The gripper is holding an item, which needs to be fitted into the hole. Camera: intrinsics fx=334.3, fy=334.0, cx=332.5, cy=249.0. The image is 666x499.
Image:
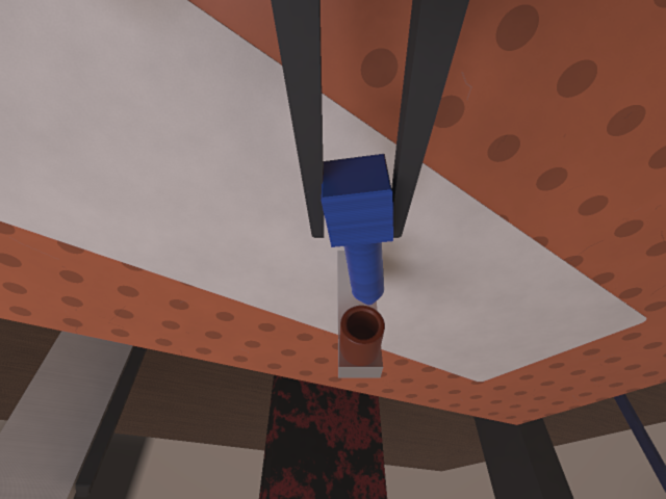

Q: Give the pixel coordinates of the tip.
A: (369, 300)
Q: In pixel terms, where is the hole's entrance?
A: (362, 323)
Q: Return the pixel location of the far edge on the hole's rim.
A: (364, 310)
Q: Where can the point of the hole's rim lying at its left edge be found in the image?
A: (346, 321)
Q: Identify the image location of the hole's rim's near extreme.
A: (360, 338)
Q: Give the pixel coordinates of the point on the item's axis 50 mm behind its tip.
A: (359, 217)
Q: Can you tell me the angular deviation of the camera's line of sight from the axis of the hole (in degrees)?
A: 30.0 deg
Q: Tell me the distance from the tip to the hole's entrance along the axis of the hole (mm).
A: 38 mm
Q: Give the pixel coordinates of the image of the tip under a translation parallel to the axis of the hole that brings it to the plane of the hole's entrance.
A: (363, 339)
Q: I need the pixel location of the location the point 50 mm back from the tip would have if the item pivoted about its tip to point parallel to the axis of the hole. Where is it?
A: (380, 218)
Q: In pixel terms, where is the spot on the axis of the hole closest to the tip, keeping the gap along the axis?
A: (368, 282)
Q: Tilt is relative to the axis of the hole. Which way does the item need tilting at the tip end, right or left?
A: Left
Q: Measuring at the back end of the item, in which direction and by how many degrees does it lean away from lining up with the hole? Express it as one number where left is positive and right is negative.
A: +8.4°
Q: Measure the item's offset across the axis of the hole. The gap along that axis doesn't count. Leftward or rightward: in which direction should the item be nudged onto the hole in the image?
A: Leftward
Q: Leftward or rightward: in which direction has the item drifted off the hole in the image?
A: Rightward
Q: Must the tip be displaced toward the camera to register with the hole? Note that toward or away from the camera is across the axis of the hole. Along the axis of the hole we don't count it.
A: No
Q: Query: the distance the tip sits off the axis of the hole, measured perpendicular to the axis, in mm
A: 10 mm
